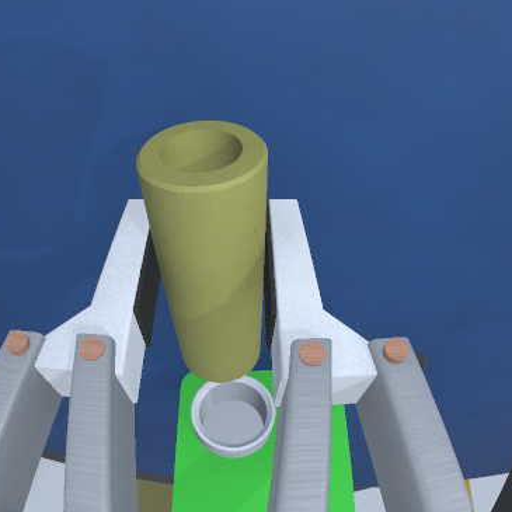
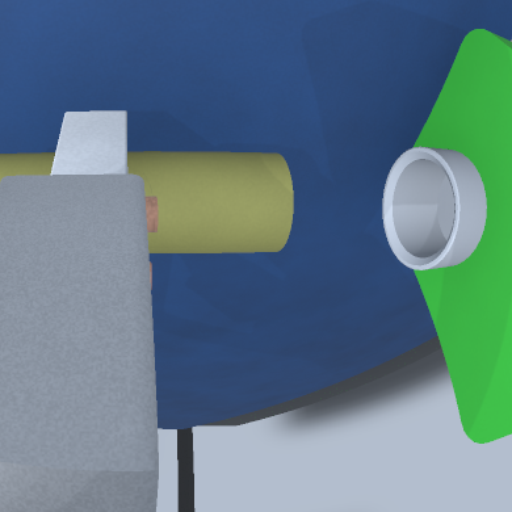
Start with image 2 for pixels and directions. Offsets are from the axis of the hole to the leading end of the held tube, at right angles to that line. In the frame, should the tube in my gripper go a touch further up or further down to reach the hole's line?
down

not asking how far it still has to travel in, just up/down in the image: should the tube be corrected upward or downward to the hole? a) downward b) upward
a

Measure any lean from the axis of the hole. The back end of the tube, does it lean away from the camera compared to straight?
Yes

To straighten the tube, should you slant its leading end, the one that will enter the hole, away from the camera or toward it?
away

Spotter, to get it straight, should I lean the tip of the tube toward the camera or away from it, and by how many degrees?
Away from the camera, 2°

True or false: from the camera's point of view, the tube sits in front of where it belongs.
False

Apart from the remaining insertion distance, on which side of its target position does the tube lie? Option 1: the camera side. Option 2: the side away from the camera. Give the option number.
2
